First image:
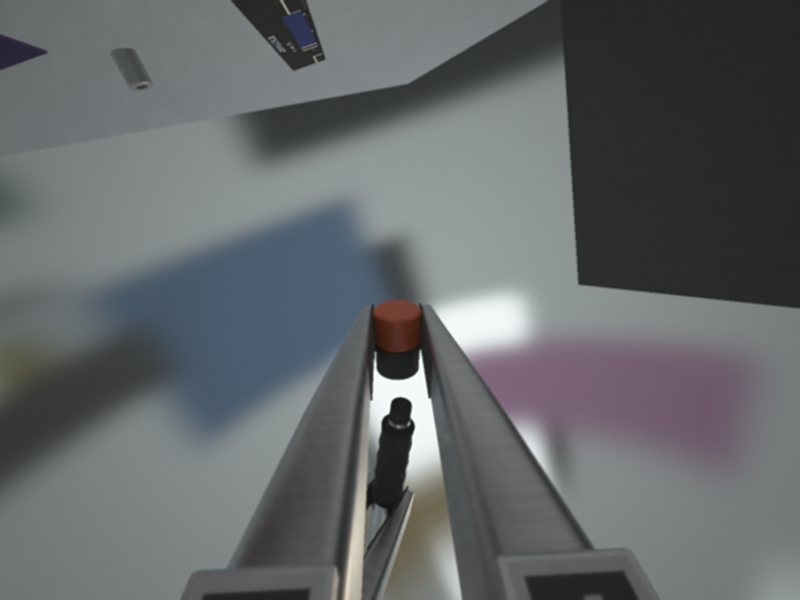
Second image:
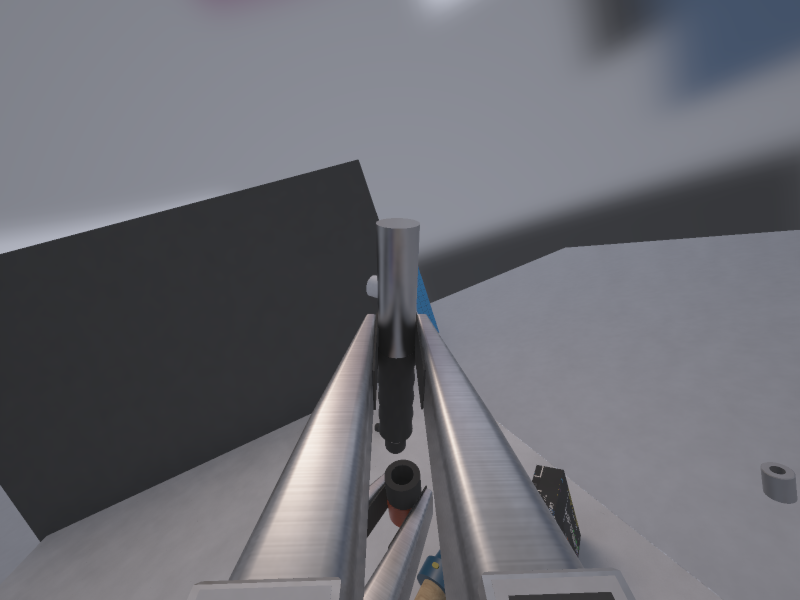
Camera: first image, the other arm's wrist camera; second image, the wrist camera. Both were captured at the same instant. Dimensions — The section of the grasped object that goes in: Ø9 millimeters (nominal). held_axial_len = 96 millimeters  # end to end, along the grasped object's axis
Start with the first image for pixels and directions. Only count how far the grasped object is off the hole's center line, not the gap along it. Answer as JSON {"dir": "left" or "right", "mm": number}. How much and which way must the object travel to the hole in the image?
{"dir": "left", "mm": 1.4}

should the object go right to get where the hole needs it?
no

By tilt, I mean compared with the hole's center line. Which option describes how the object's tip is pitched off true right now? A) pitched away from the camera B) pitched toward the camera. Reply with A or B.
A

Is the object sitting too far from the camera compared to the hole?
No

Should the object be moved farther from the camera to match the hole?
Yes

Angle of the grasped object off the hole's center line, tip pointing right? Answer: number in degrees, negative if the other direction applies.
8

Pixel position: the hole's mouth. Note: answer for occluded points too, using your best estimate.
(397, 366)

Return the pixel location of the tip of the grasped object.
(401, 403)

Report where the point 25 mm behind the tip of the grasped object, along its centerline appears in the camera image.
(393, 451)

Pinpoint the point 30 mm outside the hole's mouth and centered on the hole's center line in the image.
(398, 425)

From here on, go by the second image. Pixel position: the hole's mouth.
(402, 474)

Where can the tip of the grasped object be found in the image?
(395, 445)

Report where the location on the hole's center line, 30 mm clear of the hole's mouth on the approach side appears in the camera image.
(396, 421)

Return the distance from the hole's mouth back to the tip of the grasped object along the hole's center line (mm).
17.4

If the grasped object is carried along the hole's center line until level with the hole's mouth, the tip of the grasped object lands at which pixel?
(398, 474)

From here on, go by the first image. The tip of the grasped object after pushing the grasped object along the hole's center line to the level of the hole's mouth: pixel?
(401, 367)

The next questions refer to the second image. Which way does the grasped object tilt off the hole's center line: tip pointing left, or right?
Left

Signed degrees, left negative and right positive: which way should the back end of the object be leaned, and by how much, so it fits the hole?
-5°
